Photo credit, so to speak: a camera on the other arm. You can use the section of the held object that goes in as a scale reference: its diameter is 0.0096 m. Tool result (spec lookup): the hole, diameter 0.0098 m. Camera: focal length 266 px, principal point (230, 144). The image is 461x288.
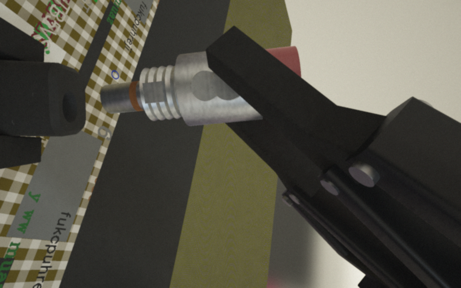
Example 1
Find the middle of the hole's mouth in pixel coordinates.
(70, 107)
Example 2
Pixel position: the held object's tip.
(108, 99)
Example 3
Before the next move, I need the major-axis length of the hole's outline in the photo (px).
32 px
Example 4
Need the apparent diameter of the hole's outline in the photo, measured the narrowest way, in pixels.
15 px
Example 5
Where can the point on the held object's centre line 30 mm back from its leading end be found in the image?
(196, 90)
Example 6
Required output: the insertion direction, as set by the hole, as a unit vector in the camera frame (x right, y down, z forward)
[-0.99, -0.01, -0.13]
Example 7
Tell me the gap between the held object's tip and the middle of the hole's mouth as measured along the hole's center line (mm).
9.4 mm
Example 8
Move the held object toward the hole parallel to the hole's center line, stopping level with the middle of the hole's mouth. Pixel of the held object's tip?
(77, 98)
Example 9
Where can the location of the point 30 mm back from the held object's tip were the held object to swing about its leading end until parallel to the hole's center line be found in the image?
(198, 102)
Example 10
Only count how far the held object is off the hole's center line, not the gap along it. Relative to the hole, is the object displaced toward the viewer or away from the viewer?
Away from the viewer
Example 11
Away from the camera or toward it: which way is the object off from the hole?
away
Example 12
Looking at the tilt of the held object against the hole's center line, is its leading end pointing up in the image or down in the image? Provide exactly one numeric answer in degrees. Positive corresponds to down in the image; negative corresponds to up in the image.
+7
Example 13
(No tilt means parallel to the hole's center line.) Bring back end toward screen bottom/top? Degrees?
Toward screen bottom, 7°
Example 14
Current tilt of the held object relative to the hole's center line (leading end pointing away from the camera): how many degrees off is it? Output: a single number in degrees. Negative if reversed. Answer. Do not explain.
+13
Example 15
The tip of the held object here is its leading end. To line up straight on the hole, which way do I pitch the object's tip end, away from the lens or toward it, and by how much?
Toward the lens, 13°
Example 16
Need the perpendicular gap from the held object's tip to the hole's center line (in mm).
6.4 mm
